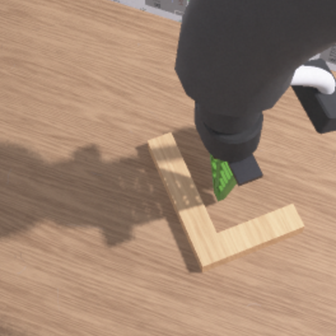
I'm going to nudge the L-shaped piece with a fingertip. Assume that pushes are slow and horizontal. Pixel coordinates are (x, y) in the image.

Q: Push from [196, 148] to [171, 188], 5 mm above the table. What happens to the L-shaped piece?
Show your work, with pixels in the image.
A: In the image, it goes mostly down.
The center of mass is at [212, 212].
The push's line passes left of the center of mass.
Pushing down, left of the center of mass, turns it counterclockwise.
Answer: It slides, and turns counterclockwise by about 15° (seen from above).
